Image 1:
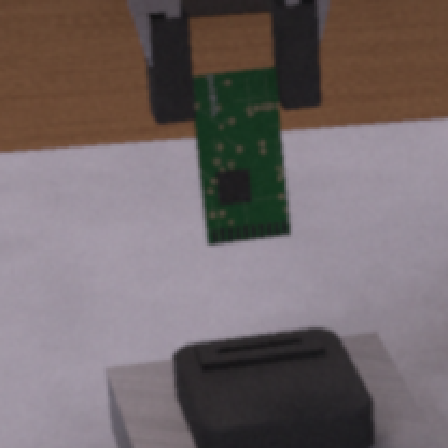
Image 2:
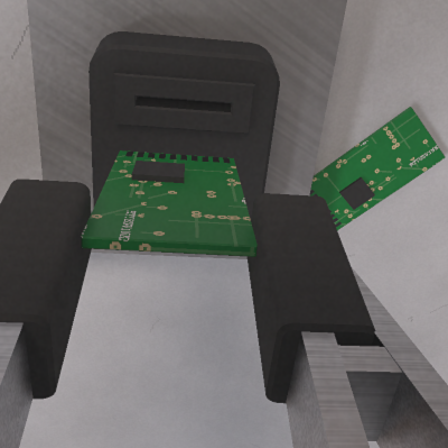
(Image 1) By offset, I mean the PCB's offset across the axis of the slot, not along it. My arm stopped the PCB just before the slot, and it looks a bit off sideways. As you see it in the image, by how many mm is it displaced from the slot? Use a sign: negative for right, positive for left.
+1.1 mm
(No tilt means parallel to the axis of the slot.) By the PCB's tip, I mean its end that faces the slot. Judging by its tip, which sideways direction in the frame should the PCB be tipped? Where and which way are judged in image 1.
Left
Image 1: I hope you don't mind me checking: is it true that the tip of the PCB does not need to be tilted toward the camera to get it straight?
Yes
